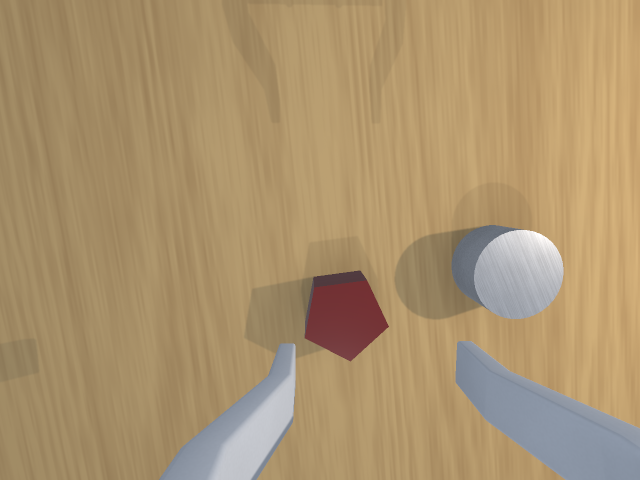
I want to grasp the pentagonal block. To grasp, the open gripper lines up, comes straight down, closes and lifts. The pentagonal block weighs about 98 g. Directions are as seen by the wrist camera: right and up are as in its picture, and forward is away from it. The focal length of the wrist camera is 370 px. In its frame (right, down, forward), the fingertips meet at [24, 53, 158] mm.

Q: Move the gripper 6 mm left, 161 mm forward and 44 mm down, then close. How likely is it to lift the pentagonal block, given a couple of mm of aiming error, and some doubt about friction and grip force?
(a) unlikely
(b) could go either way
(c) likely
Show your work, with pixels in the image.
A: Open fingertips: [301, 353] and [381, 352]
Their height above the table: 10 mm
Way in: clear.
The fingers overlap it by 28 mm from their tips.
They only catch its edge, so the first finger pushes it aside.
Answer: a
